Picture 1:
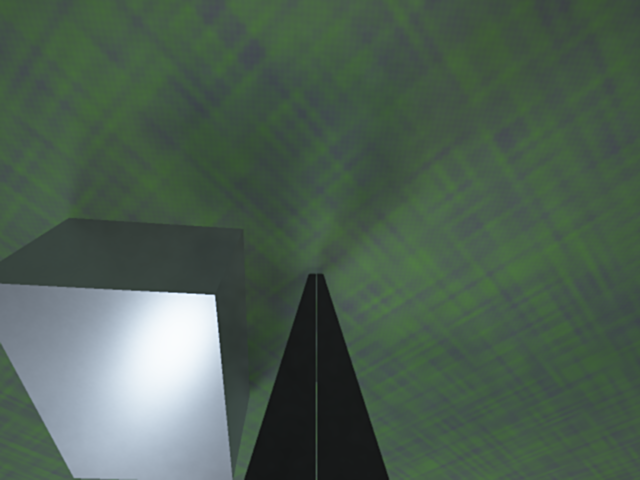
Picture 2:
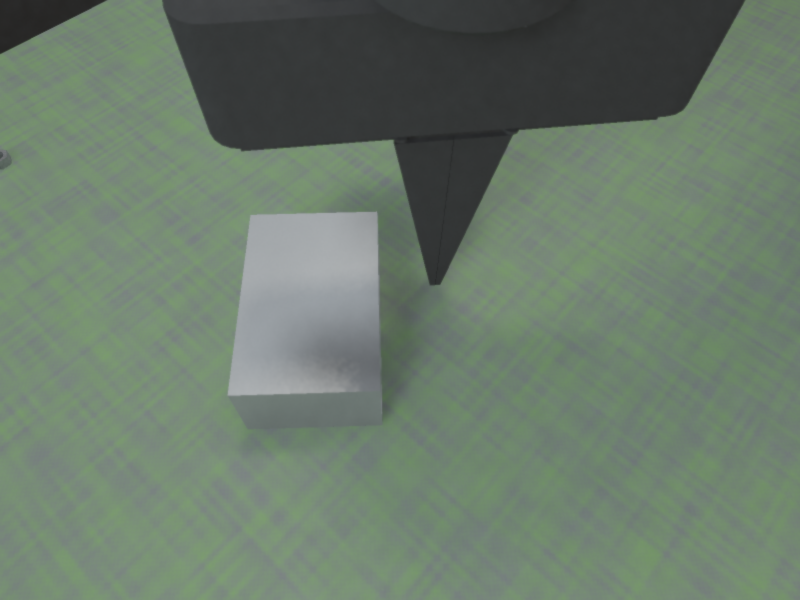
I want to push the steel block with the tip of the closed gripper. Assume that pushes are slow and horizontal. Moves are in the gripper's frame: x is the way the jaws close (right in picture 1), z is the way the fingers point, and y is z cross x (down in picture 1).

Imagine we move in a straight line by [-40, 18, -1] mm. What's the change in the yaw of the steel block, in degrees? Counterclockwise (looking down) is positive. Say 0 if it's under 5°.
0

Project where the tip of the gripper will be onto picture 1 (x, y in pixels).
[204, 322]

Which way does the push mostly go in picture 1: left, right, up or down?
left

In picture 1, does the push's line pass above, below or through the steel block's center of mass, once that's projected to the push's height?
Through it

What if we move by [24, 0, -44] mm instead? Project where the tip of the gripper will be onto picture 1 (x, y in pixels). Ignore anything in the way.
[421, 407]
